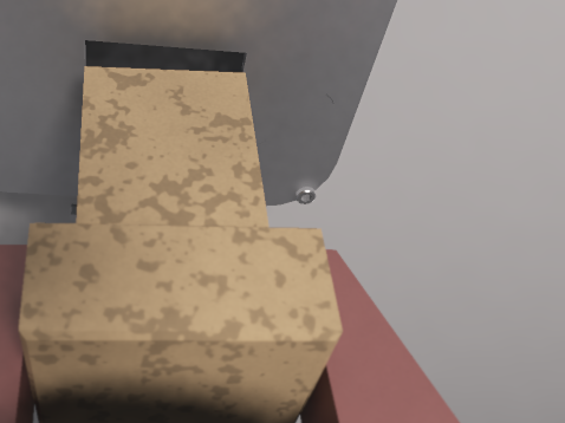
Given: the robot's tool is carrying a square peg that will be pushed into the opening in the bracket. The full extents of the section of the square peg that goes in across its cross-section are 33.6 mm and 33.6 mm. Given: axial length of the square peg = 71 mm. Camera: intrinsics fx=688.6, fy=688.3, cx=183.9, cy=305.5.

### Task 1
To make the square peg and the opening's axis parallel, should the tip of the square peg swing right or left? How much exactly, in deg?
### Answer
right, 1°

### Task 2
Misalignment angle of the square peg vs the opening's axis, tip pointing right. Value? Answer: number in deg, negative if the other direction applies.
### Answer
-1

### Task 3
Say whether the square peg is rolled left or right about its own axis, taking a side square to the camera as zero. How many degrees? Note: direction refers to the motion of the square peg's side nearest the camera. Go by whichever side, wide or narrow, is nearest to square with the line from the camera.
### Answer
right, 5°

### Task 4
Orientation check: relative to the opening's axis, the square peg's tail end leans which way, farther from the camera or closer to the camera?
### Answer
farther

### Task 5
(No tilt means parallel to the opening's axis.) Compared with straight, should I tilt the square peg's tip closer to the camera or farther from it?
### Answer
Farther from the camera.

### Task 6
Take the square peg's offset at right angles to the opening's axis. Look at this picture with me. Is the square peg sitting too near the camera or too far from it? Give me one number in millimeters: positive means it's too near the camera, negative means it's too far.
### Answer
+1.1 mm

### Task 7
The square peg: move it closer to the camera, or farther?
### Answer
Farther
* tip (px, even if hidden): [161, 128]
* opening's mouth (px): [160, 113]
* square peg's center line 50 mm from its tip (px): [168, 309]
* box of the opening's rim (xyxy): [84, 40, 246, 173]
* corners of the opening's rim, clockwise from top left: [84, 40], [246, 52], [222, 173], [85, 165]
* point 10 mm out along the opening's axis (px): [160, 141]
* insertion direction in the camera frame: [-0.03, -0.80, 0.60]
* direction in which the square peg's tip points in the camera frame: [-0.05, -0.83, 0.56]
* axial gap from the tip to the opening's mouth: 6.7 mm
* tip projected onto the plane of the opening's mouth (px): [160, 109]
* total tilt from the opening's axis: 3°
